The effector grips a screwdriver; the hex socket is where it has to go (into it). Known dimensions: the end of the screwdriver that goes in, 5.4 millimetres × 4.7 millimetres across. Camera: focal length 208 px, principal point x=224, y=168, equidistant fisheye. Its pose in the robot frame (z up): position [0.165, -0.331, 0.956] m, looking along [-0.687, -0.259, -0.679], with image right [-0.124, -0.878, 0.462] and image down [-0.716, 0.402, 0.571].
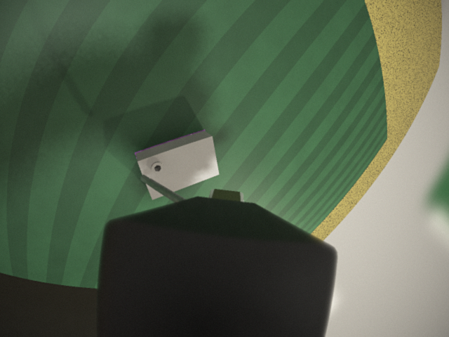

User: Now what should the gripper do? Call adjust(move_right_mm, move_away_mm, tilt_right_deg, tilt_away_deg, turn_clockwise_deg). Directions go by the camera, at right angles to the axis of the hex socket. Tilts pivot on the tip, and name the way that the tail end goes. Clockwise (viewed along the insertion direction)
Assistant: adjust(13.1, -0.8, -22, 0, -20)
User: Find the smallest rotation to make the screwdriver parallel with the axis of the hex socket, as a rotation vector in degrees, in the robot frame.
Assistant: [-22, 3, 5]
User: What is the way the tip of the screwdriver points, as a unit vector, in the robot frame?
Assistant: [-0.14, 0.40, -0.91]
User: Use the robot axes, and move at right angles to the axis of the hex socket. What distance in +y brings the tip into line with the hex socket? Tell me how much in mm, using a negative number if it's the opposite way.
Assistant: -13.1
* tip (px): x=143, y=177
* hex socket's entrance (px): x=157, y=168
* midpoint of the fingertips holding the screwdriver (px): x=223, y=221
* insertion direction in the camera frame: [-0.44, -0.40, 0.80]
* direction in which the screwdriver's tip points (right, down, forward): [-0.75, -0.26, 0.61]
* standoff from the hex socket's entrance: 5.9 mm
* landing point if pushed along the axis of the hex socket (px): x=142, y=174
